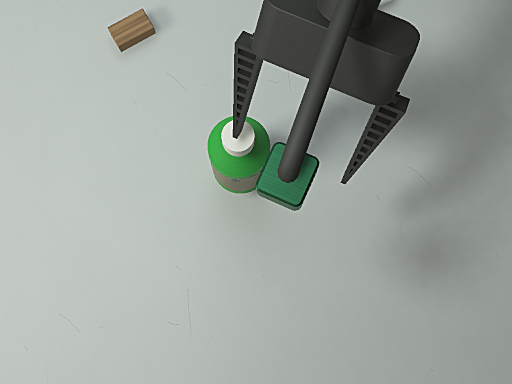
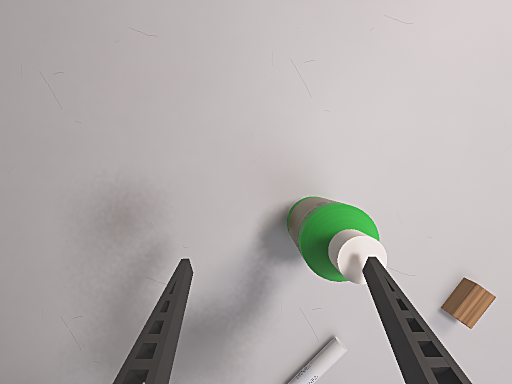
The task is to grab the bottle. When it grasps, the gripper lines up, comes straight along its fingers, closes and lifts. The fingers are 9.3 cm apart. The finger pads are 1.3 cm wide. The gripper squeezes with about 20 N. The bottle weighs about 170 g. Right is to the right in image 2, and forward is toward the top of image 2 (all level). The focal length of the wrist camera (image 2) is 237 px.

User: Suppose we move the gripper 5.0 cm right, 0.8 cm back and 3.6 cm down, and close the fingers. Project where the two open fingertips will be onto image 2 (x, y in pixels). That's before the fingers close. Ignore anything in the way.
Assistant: [279, 258] and [415, 257]

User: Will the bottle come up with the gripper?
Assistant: Yes

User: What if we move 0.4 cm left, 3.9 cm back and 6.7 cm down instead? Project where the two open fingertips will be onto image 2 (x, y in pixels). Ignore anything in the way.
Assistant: [210, 282] and [322, 281]

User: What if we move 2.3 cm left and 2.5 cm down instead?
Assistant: [167, 251] and [311, 249]

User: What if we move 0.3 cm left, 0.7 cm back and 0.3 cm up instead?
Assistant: [185, 279] and [361, 278]

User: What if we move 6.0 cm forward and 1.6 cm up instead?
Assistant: [180, 148] and [383, 145]

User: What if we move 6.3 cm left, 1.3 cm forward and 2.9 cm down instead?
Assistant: [108, 230] and [249, 229]

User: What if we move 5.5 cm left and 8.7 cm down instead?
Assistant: [157, 231] and [260, 229]

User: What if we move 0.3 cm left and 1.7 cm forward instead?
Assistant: [185, 233] and [360, 231]

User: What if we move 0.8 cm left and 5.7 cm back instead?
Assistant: [178, 368] and [348, 367]
